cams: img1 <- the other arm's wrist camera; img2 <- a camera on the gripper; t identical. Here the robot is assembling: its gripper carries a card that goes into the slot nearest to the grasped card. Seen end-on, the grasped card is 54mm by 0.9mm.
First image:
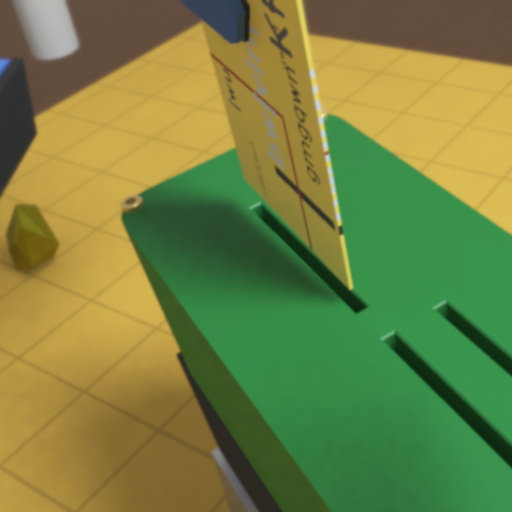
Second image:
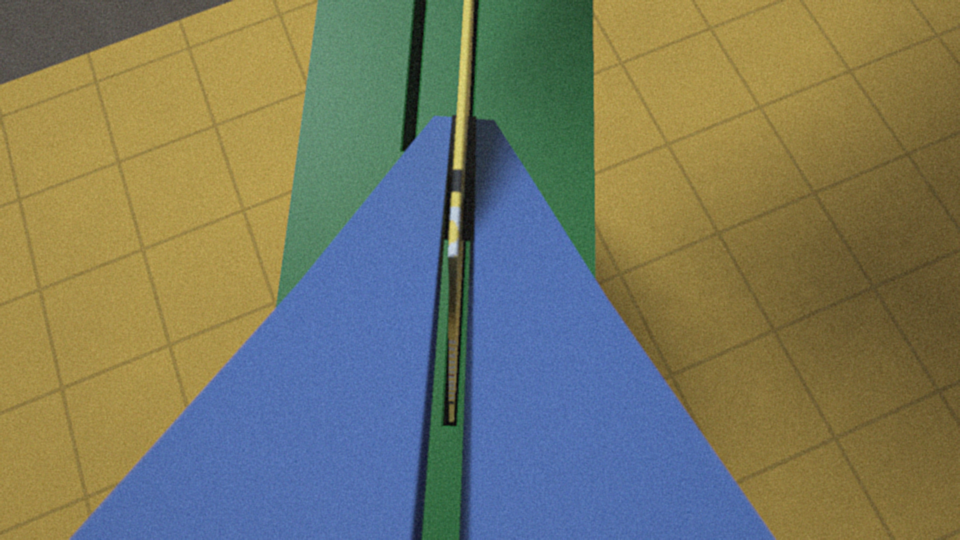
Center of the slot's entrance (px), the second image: (456, 304)
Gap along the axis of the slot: 7.0 mm
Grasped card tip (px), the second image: (458, 301)
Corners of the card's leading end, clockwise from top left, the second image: (461, 201), (465, 201), (454, 415), (449, 414)

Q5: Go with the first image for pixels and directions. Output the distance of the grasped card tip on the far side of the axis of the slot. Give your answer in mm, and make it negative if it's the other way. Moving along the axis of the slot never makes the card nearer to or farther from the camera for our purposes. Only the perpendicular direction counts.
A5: 1.0

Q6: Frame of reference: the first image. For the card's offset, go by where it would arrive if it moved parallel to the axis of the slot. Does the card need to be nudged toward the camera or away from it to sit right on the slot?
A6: Toward it
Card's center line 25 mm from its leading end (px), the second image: (459, 256)
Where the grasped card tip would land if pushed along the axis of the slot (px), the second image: (457, 309)
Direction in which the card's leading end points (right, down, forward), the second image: [-0.04, 0.39, 0.92]
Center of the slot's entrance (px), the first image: (303, 252)

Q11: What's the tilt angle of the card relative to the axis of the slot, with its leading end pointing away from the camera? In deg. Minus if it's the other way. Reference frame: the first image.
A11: 4

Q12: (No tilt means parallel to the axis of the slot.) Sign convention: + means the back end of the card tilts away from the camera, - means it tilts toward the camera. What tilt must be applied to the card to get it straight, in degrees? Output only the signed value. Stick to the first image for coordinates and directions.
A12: +4
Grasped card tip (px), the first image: (294, 229)

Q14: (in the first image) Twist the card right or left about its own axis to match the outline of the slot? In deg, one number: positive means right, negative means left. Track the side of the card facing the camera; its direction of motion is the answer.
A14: 0
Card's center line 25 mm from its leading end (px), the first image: (275, 149)

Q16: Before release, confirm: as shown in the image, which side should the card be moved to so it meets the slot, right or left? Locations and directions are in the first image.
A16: Right
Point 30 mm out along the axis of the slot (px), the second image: (458, 263)
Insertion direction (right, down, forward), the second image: [-0.05, 0.31, 0.95]
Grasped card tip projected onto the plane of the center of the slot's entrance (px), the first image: (300, 250)

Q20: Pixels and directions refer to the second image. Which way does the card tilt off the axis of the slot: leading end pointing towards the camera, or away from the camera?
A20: Towards

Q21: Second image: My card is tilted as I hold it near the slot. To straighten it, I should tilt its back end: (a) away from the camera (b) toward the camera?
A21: b

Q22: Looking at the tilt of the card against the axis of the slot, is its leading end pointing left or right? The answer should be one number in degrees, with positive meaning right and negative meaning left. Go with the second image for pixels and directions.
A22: 1
